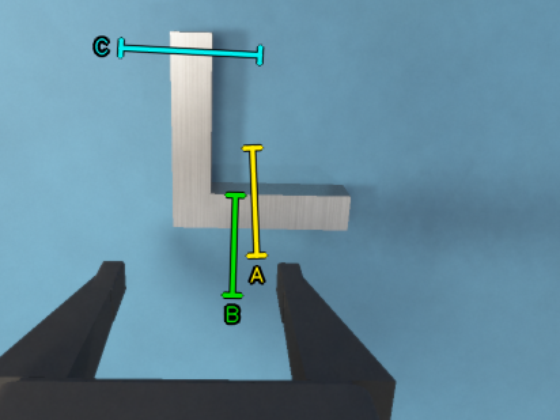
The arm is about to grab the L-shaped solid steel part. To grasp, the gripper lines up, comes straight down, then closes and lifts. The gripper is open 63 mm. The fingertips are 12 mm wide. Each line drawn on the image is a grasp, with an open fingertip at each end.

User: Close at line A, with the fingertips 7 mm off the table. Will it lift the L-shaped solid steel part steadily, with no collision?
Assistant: Yes.
